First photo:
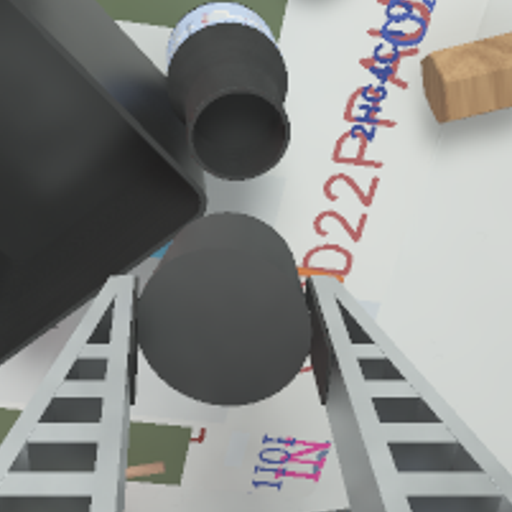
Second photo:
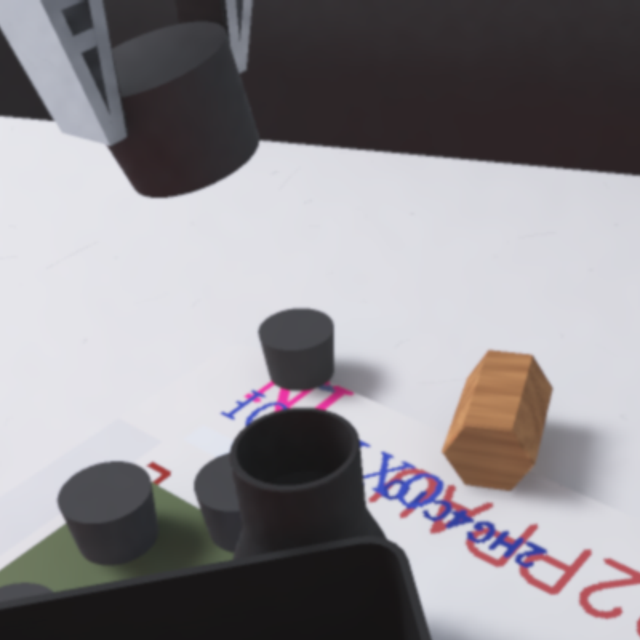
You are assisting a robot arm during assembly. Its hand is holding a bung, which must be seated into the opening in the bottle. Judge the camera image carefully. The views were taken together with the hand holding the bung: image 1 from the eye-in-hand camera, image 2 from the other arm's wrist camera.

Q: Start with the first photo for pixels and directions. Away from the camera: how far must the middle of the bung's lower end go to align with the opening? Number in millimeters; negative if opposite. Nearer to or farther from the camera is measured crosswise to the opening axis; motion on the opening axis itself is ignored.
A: 9
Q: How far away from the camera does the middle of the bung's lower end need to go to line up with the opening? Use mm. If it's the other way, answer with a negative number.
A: 9
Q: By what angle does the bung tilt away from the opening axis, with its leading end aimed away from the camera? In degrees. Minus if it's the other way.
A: 12
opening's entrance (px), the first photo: (238, 135)
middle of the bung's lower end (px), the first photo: (229, 274)
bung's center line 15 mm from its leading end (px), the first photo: (224, 307)
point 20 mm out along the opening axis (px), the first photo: (244, 162)
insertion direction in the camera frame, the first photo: [0.00, -0.43, 0.90]
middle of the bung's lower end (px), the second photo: (196, 160)
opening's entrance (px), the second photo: (294, 446)
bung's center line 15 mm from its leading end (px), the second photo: (166, 97)
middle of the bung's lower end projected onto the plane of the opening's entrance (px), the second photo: (251, 461)
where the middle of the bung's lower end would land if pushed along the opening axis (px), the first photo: (208, 117)
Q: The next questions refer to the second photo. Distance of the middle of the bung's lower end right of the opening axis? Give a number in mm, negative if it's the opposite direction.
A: -12
